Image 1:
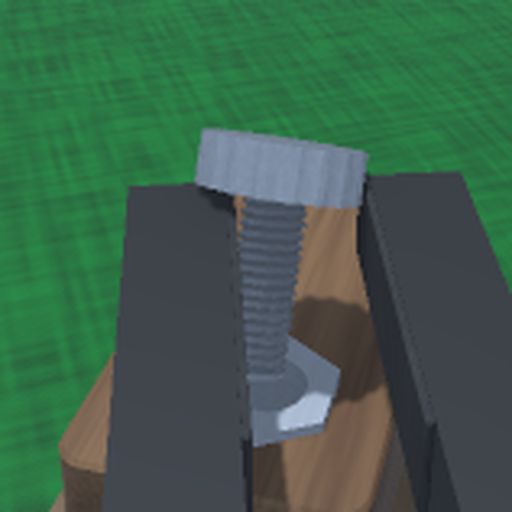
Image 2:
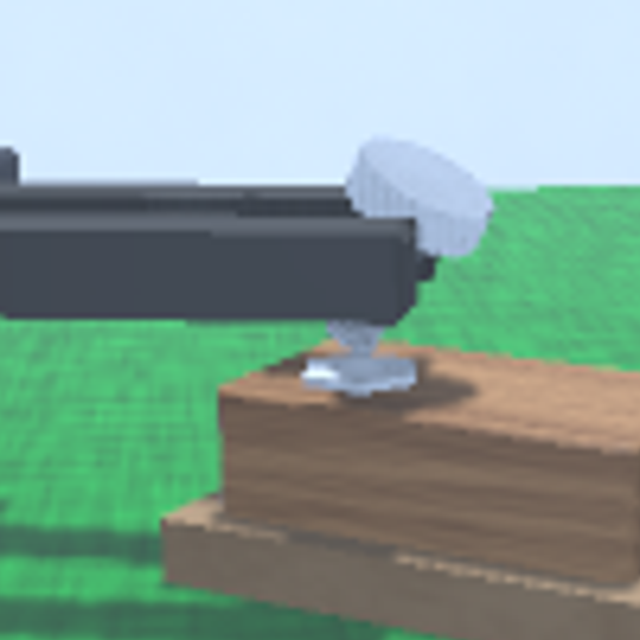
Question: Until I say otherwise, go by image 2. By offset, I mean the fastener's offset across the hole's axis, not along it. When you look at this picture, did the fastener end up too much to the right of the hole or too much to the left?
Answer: left
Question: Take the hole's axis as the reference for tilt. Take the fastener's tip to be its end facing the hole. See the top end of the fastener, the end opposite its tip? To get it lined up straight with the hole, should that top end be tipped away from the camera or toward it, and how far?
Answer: Away from the camera, 16 degrees.
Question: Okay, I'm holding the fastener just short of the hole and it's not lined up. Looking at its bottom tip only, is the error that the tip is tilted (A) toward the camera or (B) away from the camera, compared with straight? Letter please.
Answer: B
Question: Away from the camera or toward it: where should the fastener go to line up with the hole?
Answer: Toward it
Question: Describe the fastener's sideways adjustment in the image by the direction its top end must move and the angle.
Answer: Left, 24°
